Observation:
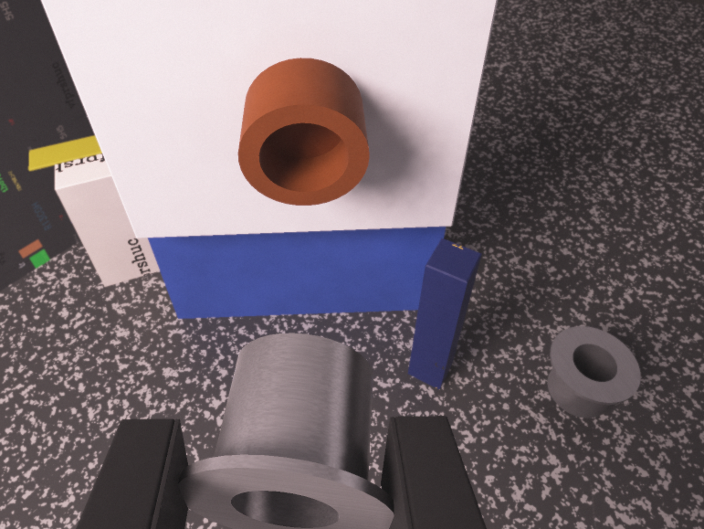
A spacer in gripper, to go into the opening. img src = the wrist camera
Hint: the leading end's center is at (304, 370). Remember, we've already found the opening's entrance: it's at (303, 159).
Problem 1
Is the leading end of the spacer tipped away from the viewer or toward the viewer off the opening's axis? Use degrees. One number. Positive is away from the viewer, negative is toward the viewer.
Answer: 0
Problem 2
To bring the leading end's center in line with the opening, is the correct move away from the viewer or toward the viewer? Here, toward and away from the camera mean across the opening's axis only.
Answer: away
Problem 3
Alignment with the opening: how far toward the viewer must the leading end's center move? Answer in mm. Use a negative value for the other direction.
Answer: -7.6
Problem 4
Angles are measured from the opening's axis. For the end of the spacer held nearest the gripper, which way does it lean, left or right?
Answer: left
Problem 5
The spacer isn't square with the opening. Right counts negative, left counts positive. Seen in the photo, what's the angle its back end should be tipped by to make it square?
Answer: -8°
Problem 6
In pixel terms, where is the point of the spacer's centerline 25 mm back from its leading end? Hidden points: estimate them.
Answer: (287, 495)
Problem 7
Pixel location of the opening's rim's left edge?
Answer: (259, 159)
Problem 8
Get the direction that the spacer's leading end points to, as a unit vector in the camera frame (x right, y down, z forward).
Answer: [0.11, -0.69, 0.71]
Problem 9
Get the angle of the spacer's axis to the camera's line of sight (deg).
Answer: 62°
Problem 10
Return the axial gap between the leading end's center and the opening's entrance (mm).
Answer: 80.0 mm
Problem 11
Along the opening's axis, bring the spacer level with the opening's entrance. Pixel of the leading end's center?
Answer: (304, 141)
